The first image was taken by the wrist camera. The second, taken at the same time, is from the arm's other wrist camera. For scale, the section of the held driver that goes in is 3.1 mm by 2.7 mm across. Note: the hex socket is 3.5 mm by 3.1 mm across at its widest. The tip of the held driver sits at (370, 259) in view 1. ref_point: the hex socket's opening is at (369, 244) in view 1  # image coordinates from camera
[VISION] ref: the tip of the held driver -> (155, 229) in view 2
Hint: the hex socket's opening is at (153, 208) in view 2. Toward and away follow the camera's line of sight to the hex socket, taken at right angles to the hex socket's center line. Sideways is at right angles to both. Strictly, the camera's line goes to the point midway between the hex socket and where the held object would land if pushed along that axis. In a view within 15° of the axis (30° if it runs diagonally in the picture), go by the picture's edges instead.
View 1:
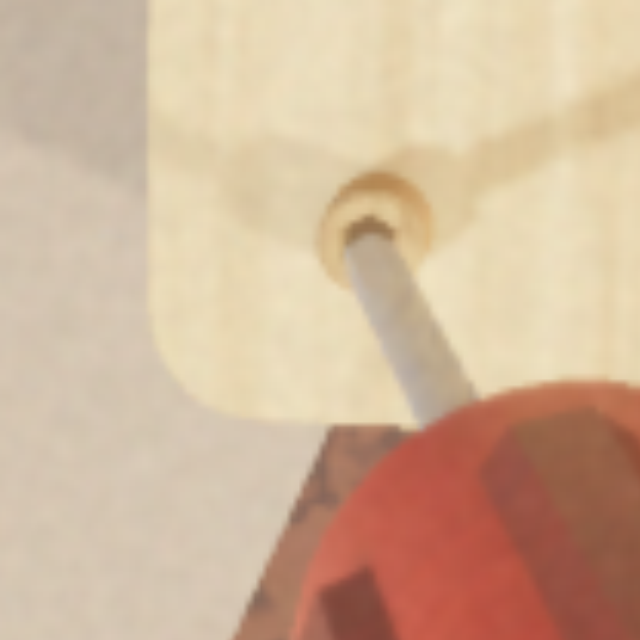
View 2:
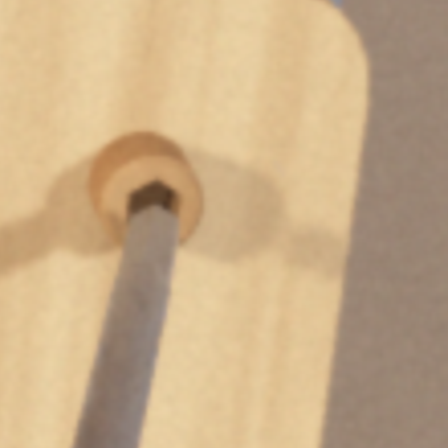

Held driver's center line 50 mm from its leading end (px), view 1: (532, 573)
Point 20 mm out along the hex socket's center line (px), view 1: (317, 341)
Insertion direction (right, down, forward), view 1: [-0.02, -0.20, 0.98]
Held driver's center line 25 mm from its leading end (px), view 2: (117, 393)
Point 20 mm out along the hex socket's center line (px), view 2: (222, 340)
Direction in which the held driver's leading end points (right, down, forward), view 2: [0.22, -0.39, 0.89]
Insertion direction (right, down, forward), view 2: [-0.02, -0.42, 0.91]
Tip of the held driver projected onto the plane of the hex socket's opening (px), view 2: (144, 208)
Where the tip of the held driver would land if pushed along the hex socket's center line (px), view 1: (378, 244)
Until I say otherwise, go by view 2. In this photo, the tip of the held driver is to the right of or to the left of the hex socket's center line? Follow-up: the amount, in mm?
Left, 0.5 mm
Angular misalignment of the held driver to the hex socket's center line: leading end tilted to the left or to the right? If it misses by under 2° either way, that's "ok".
Right
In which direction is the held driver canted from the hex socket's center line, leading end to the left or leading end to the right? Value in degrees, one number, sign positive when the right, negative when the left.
12
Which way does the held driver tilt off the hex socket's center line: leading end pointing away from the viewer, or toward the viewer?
Away
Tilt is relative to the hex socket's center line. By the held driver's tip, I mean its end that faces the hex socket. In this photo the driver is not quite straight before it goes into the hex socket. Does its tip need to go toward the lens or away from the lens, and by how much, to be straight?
Toward the lens, 8°
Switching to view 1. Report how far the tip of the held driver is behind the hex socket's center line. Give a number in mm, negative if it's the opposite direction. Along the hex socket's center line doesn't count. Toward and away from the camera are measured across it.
-0.3
